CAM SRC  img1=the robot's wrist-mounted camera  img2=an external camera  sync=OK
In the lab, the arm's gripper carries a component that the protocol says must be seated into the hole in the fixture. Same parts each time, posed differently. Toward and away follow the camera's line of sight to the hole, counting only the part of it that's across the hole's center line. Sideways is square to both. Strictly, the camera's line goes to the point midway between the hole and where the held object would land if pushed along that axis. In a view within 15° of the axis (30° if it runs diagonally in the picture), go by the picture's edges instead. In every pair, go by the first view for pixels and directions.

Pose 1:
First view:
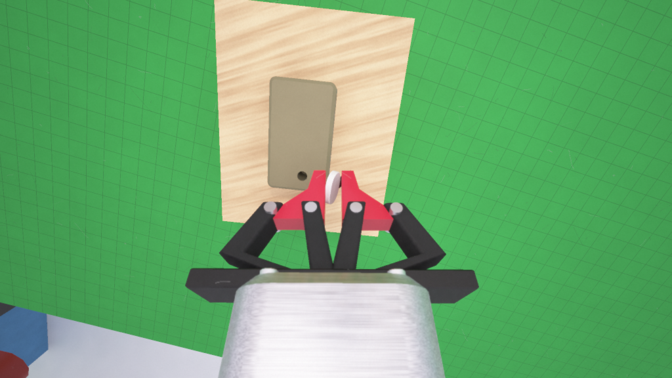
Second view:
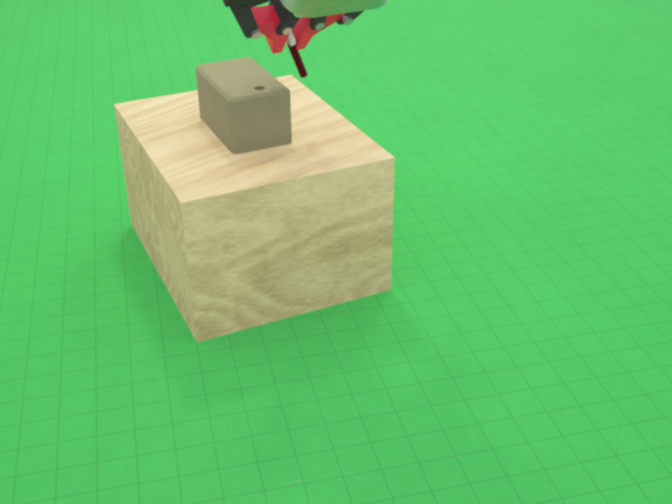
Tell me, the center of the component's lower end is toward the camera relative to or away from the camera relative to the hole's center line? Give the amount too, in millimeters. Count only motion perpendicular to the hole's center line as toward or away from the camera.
Toward, 6.9 mm
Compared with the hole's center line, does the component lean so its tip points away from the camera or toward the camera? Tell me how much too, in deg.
Toward, 5 degrees
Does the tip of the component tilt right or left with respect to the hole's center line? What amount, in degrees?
Right, 20 degrees
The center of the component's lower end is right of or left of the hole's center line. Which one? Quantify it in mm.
Right, 23.8 mm
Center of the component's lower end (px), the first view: [350, 174]
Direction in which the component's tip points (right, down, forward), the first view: [0.38, -0.29, 0.88]
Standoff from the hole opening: 0.8 mm

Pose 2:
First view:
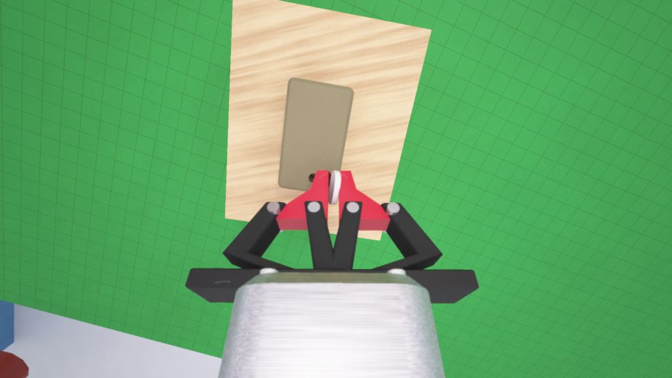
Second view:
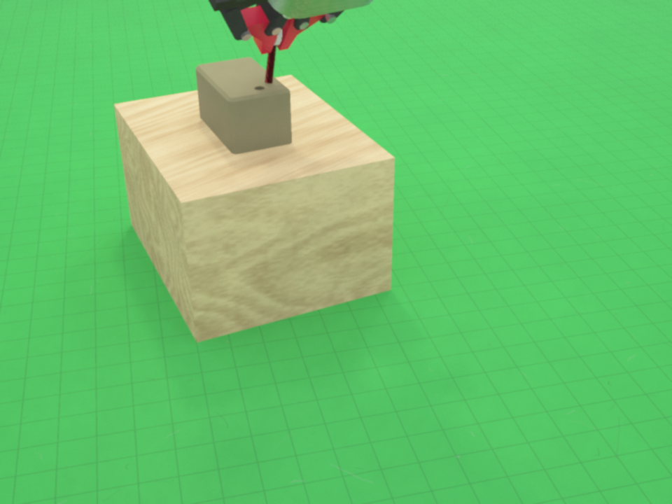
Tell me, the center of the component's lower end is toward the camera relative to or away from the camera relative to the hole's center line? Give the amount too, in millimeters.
Toward, 3.7 mm
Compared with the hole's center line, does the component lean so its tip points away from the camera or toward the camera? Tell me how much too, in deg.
Away, 3 degrees
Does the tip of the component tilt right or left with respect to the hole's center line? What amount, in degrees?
Left, 10 degrees
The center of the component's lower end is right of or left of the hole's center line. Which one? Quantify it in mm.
Right, 5.7 mm
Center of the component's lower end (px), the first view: [325, 173]
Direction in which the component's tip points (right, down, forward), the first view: [-0.19, -0.30, 0.93]
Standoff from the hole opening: 0.5 mm

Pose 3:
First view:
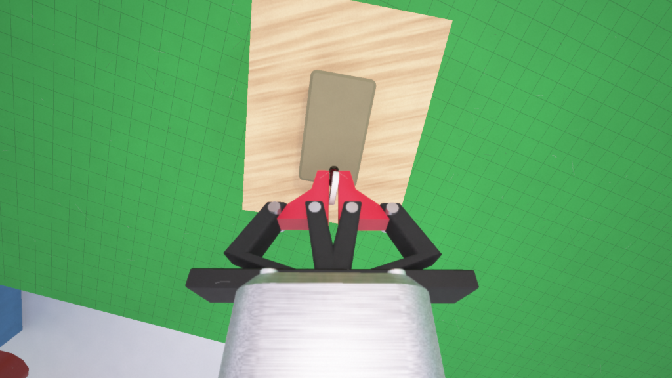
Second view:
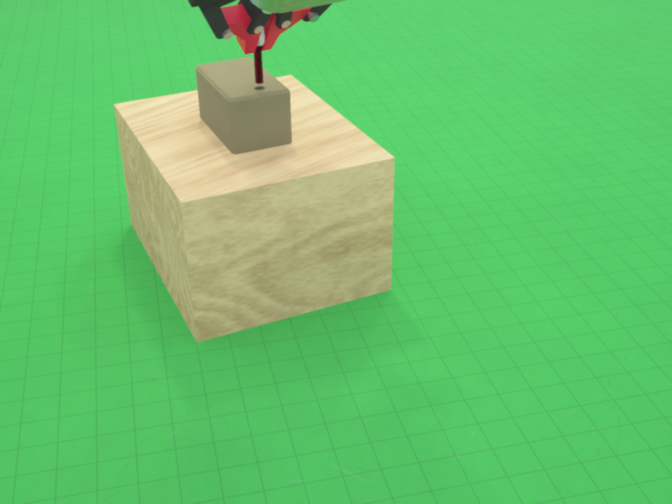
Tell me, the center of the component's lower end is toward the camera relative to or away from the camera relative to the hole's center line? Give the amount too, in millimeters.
0.0 mm
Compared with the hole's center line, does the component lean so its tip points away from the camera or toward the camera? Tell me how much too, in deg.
0 degrees
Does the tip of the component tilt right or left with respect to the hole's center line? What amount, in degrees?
0 degrees
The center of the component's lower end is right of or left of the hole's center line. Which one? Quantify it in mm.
0.0 mm
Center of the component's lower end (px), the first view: [333, 172]
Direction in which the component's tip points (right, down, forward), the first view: [-0.01, -0.35, 0.94]
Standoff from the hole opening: 2.6 mm

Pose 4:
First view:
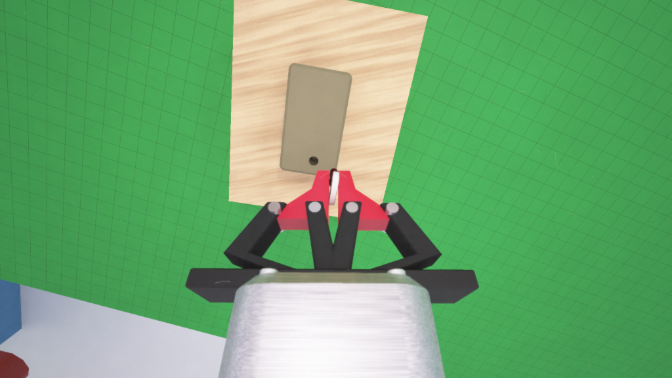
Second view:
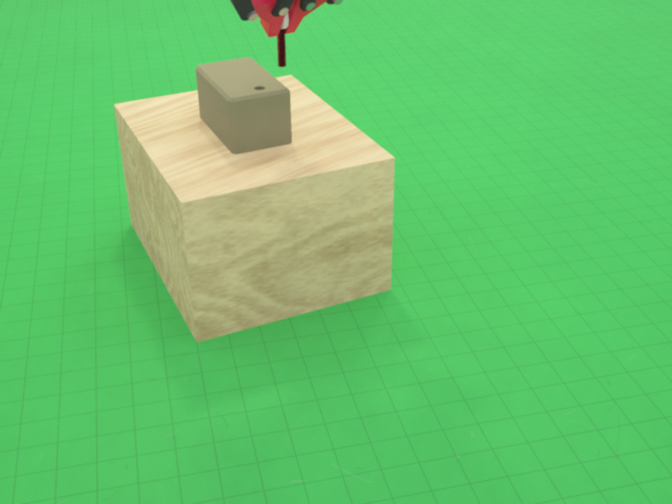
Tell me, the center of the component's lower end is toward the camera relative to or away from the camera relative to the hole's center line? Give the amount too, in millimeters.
Away, 1.4 mm
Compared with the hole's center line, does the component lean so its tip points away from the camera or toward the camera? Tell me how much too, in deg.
Toward, 1 degree
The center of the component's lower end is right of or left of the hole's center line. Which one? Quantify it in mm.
Right, 11.2 mm
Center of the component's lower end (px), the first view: [333, 171]
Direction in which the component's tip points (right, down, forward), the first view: [0.00, -0.36, 0.93]
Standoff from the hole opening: 9.4 mm

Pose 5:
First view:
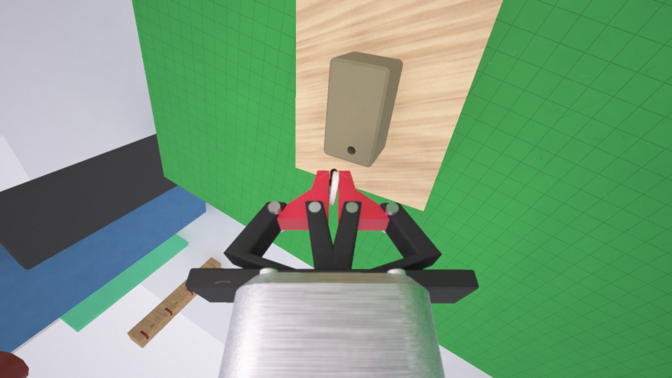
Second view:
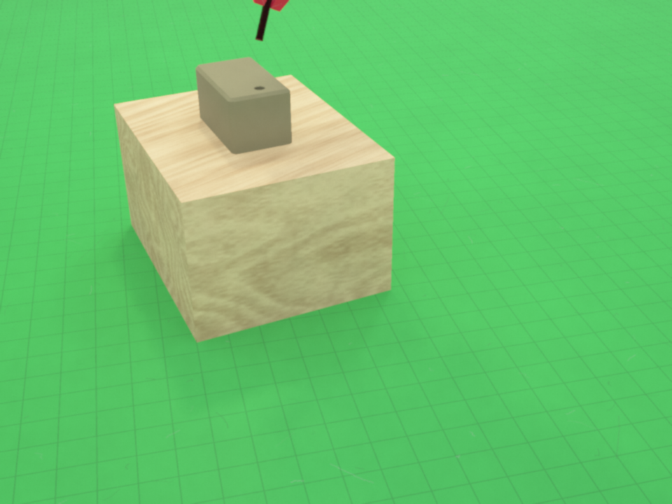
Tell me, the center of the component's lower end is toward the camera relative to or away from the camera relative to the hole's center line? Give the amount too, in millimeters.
Away, 1.4 mm
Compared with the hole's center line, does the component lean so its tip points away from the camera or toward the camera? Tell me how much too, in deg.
Away, 26 degrees
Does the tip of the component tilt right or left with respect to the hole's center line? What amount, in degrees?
Left, 11 degrees
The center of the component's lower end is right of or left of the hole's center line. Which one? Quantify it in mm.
Right, 1.2 mm
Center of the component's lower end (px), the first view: [333, 172]
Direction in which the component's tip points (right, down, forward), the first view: [-0.01, -0.35, 0.94]
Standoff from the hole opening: 23.2 mm

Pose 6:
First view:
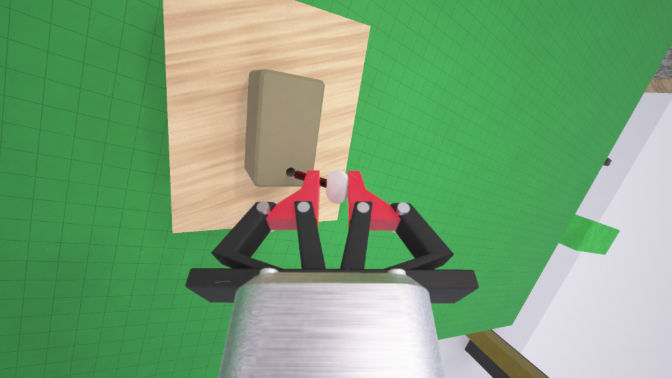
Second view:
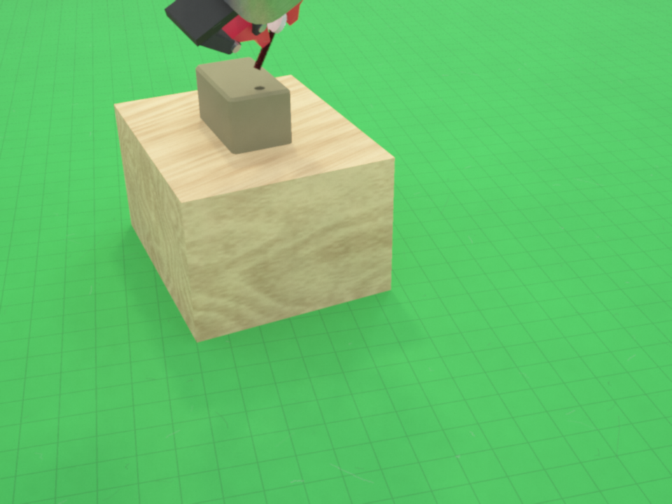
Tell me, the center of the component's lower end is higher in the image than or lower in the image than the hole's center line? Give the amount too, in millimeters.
Higher, 1.8 mm
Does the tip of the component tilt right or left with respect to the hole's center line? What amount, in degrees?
Left, 29 degrees
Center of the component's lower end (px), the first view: [296, 174]
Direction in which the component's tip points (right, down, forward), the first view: [-0.83, -0.26, 0.50]
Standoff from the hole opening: 8.8 mm
